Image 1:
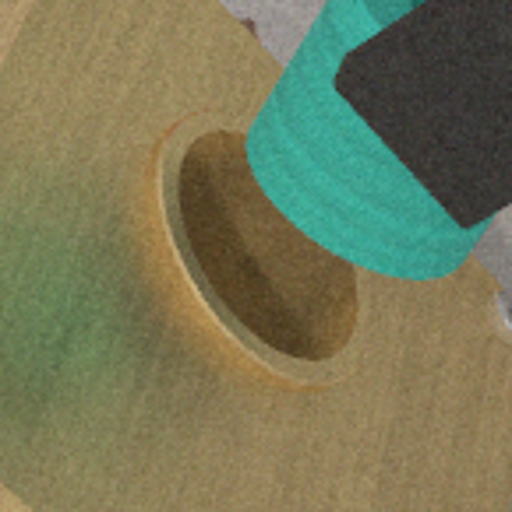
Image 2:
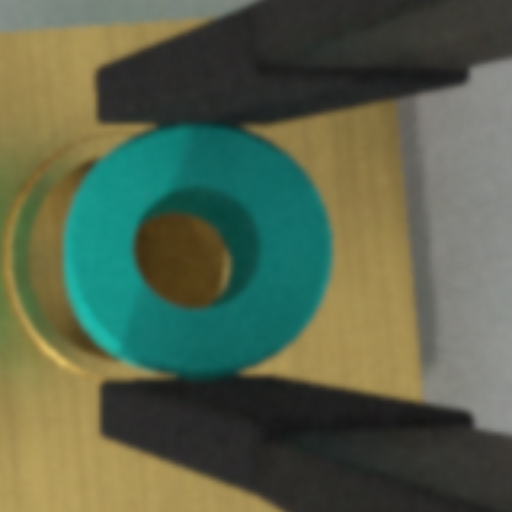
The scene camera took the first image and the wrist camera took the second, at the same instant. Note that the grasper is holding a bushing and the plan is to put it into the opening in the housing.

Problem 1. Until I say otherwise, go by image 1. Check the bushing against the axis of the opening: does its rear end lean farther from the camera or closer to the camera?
Closer
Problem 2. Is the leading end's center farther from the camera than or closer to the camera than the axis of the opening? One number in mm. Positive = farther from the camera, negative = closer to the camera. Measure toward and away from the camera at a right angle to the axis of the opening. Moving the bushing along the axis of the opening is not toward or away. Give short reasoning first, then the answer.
Image 1: leading end at [358, 190], opening at [270, 243]
Image 2: leading end at [174, 264], opening at [128, 257]
Let g be the gap along the axis, d the offset away from image 1's camera, and s the offset downward in image 1
s ≈ 0.1 mm
In image 1 it looks 10.6 mm out along the axis: 0.84 g + 0.54 d = 10.6
In image 2 it looks 0.9 mm across the axis (down is positive): -0.94 d + 0.34 s = 0.9
Solving: g = 13.2 mm, d = -0.9 mm
Answer: -0.9
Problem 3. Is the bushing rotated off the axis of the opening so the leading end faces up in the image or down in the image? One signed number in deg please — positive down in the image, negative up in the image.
22
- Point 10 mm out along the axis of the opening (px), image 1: [339, 201]
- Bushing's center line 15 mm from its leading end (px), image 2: [188, 253]
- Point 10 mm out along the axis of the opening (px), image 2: [163, 257]
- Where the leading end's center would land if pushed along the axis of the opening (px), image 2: [127, 264]
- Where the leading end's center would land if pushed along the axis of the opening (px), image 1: [267, 246]
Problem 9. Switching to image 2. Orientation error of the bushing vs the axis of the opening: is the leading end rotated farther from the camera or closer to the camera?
Farther
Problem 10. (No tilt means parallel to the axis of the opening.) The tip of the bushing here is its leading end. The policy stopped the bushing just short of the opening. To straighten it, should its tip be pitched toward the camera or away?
Its tip should be pitched toward the camera.
